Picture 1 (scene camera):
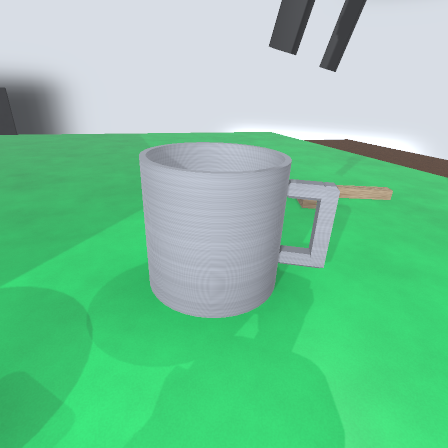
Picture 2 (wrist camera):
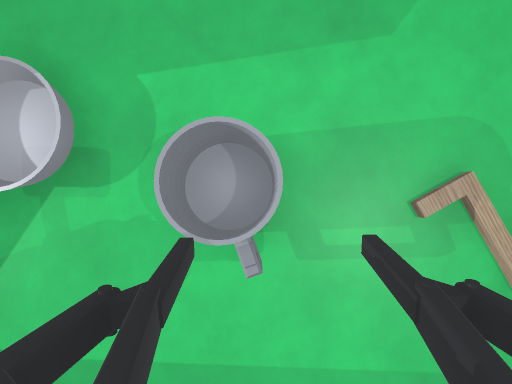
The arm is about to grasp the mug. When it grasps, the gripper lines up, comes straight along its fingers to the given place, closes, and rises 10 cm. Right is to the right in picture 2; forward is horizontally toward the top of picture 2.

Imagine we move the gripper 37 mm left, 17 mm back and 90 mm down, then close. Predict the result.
It's held firmly, and lifts cleanly.

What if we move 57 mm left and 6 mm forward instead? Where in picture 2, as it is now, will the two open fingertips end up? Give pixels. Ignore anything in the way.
(84, 236) and (251, 233)

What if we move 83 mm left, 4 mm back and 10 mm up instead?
(20, 257) and (197, 254)

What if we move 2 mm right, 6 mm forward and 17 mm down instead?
(204, 232) and (356, 229)

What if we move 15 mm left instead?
(165, 247) and (332, 244)
